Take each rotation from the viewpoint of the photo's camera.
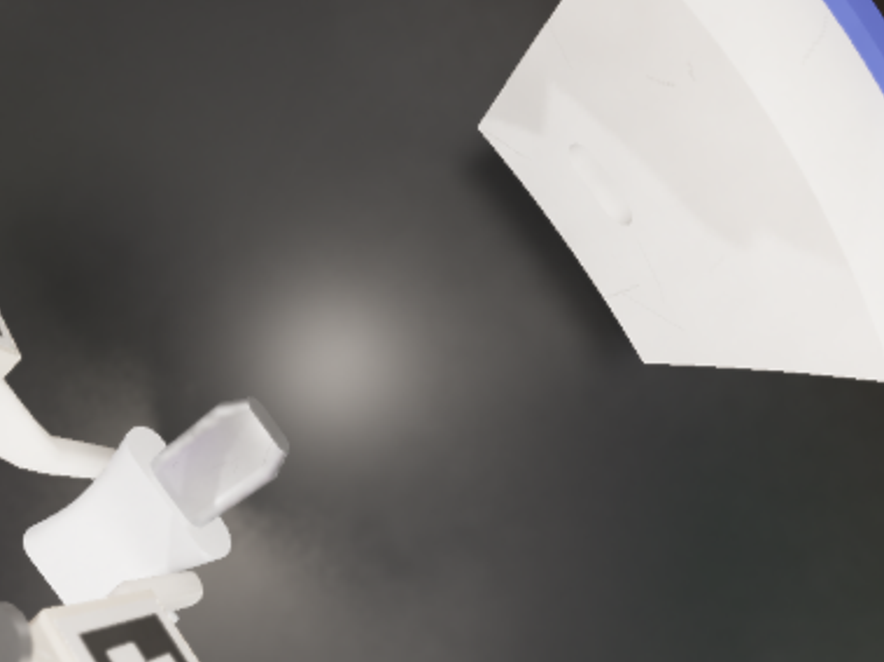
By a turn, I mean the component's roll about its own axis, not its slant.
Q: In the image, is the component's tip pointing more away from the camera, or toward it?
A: Toward

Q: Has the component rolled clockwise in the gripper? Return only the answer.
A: No
